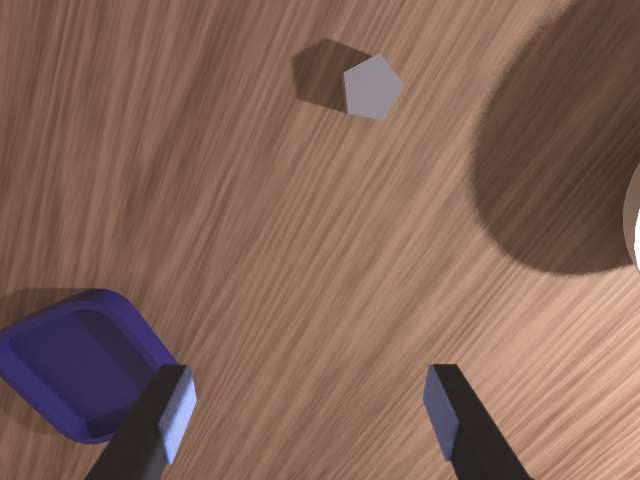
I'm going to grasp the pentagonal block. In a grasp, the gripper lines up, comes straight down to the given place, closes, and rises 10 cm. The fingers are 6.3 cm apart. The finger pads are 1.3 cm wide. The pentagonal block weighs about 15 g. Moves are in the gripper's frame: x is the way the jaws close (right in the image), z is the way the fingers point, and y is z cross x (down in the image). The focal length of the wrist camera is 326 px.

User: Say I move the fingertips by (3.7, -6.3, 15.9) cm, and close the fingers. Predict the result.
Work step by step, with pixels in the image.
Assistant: Open fingertips: (321, 117) and (417, 118)
Their height above the table: 1.9 cm
Way in: clear.
Between the pads: nothing. They close 0.3 cm short of it.
Answer: The fingers miss it, and close on air.

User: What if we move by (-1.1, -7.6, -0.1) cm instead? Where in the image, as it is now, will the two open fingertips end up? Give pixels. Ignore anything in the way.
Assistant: (72, 61) and (423, 69)

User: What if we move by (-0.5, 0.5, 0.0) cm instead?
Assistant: (179, 397) and (406, 396)

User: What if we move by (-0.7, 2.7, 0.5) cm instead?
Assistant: (187, 435) and (386, 433)
